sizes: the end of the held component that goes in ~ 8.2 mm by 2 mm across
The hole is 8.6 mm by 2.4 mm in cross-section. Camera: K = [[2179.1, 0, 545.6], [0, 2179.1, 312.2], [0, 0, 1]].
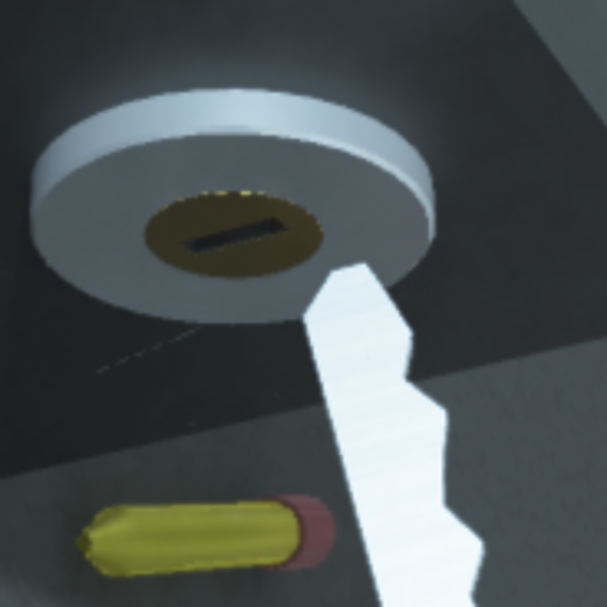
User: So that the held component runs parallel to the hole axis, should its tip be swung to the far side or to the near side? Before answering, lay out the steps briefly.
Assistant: If it were straight, the held component would be seen about 62° from end-on
It's seen about 61° from end-on
Its back end leans 62 - 61 = 1° to the near side, so its tip points to the far side
So: Near side
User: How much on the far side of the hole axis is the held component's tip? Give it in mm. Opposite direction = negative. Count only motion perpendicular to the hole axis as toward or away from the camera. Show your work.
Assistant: Tip at [350, 274], hole at [234, 236]
Gap along the axis ≈ 9.1 mm
Pushed straight in, it lands at [346, 168]
Its miss has a component of 66.6 px to the near side
Scale that way ≈ 6.42 px/mm
Offset = 66.6 / 6.42 = 10.4 mm
So: -10.4
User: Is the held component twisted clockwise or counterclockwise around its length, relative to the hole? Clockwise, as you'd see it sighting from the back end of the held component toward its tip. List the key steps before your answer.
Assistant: Across its tip, its midline runs from [333, 278] to [366, 270]
Matched to the hole, that would run from [335, 281] to [364, 267]
So it's rolled about 22° clockwise
So: Clockwise
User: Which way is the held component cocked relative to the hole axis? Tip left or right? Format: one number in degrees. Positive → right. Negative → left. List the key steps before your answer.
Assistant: Tip at [350, 274]
20 mm back along its center line: [419, 515]
If it were straight, that would be at [357, 527]
The difference has a component of 61.9 px right
At about 14.34 px/mm, that's 61.9 / 14.34 = 4.3 mm
Its back end leans asin(4.3 / 20) = 12° that way, so its tip points left
So: -12
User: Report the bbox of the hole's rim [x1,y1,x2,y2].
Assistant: [179, 216, 289, 254]
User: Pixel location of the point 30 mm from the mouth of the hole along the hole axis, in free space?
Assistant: [234, 593]
